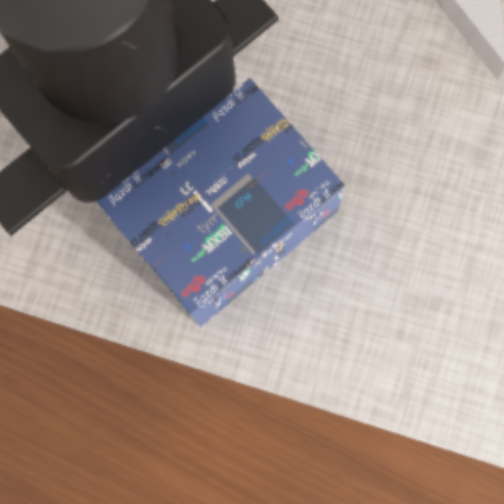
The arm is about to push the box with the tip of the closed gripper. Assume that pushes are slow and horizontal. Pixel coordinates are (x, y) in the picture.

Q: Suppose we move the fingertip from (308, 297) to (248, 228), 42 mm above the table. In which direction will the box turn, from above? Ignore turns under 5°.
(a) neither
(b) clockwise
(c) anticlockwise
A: a
